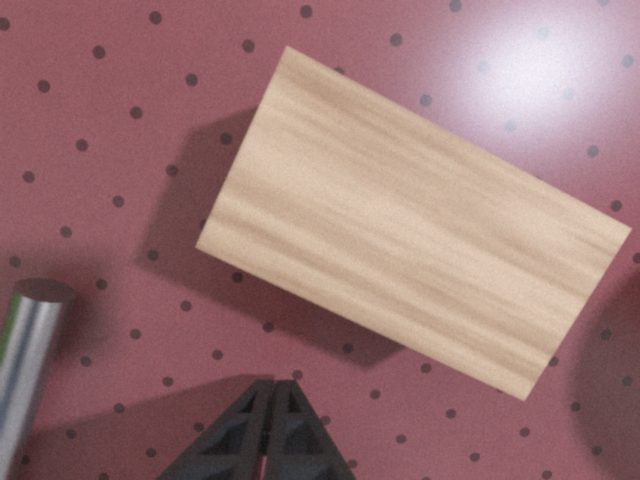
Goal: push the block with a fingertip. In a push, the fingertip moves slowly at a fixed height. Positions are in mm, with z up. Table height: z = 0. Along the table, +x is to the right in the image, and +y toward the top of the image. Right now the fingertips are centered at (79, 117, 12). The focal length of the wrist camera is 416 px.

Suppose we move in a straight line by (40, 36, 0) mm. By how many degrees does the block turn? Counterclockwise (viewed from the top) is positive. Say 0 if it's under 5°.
26

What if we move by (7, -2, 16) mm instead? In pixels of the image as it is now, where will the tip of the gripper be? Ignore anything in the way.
(297, 426)
